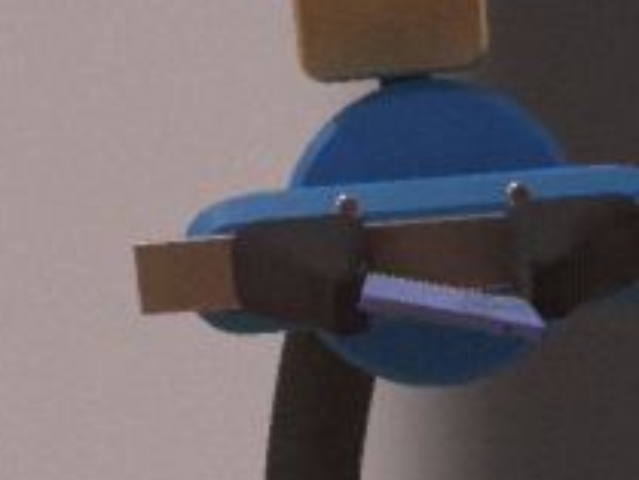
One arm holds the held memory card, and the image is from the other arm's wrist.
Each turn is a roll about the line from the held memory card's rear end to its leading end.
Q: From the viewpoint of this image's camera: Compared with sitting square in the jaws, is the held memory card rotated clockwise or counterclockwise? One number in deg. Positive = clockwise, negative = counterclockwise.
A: 14
